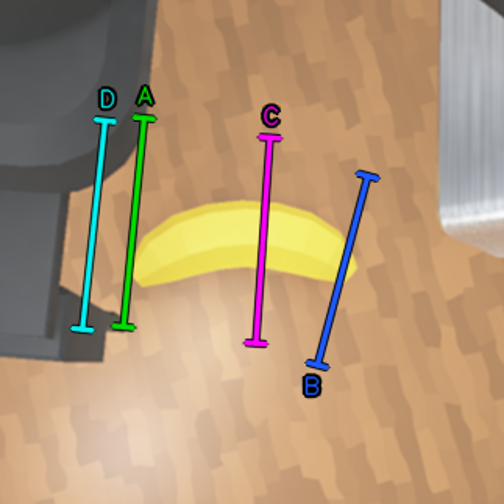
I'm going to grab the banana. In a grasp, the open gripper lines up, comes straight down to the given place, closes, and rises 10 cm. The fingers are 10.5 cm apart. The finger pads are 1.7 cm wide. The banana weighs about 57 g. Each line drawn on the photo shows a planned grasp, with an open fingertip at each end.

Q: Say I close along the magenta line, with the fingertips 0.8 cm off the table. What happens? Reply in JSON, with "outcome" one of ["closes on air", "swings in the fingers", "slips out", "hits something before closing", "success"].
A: {"outcome": "success"}
